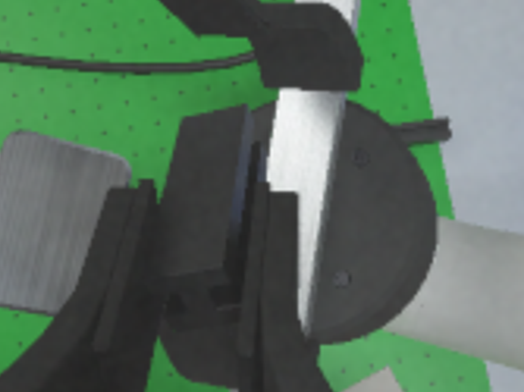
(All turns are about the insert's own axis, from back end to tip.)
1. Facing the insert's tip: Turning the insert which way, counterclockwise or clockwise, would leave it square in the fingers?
Counterclockwise

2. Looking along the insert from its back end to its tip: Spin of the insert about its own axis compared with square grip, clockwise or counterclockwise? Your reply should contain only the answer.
Counterclockwise

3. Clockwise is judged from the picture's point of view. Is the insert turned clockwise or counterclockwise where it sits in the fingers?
Counterclockwise
